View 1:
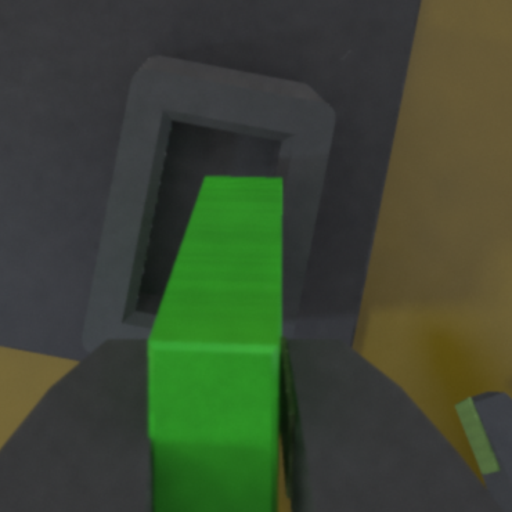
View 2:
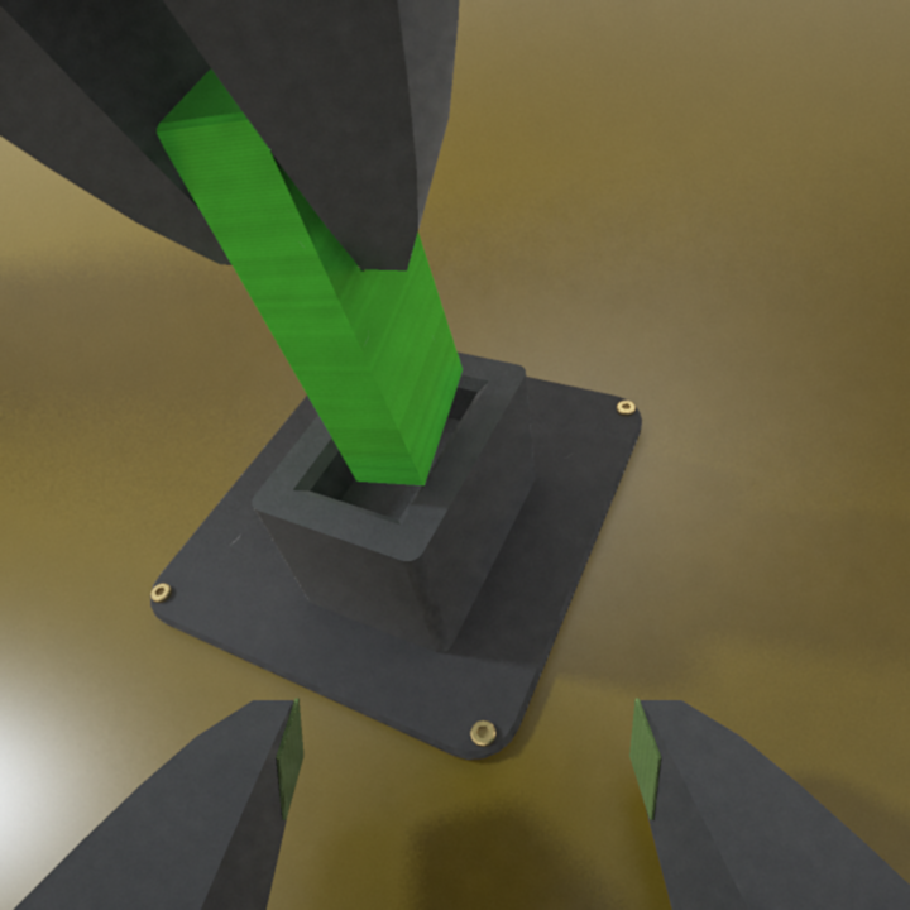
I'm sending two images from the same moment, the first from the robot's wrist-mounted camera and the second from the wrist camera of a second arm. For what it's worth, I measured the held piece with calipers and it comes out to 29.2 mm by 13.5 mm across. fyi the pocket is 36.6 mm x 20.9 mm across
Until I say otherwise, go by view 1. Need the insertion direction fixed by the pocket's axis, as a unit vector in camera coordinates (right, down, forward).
[0.00, -0.02, 1.00]

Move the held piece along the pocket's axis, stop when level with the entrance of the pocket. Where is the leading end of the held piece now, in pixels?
(242, 246)

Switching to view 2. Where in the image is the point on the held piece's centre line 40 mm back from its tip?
(339, 254)

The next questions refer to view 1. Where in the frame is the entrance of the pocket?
(208, 229)

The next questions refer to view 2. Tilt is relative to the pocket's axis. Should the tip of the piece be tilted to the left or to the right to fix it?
The tip should be tilted to the left.

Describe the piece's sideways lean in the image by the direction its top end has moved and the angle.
Left, 6°

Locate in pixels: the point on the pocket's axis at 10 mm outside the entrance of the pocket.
(385, 398)

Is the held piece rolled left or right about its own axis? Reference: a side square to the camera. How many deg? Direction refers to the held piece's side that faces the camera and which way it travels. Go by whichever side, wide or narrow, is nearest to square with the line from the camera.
Left, 34°

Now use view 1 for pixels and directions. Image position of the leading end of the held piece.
(243, 256)

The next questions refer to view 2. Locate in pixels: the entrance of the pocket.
(395, 433)

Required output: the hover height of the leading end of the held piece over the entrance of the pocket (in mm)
7 mm

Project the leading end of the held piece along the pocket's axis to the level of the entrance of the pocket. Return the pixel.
(419, 447)

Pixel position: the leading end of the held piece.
(413, 424)

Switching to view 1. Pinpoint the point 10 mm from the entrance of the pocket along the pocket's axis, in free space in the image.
(208, 243)

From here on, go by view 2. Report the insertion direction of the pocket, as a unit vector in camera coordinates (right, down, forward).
[0.14, 0.66, 0.74]

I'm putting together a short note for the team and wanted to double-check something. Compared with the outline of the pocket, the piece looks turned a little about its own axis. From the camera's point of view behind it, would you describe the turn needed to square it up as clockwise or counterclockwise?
Clockwise

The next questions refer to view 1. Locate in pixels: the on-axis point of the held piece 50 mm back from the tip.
(224, 393)

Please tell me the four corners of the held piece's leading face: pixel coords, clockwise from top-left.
(209, 178), (278, 180), (277, 333), (209, 331)

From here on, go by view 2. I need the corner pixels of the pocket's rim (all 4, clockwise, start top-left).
(394, 366), (477, 385), (396, 513), (306, 485)

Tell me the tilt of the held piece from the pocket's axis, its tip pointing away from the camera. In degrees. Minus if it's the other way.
0

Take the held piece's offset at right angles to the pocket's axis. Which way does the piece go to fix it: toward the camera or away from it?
Away from the camera, 6 mm.

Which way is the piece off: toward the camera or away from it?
Toward the camera, 6 mm.

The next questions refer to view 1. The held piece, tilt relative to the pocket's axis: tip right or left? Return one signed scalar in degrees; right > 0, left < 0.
+5

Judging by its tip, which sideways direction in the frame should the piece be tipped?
Left

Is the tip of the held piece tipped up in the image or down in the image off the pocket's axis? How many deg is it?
Up, 3°
